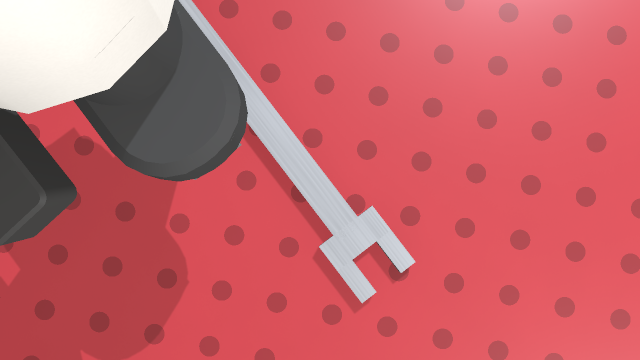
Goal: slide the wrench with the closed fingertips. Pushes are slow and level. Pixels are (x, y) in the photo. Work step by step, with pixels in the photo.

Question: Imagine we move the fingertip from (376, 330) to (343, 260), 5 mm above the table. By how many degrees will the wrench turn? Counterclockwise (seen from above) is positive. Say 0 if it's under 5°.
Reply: Center of mass: (287, 150)
Looking along the push, its line passes 2 mm right of the center of mass.
That leaves almost no lever to turn it.
Answer: 0
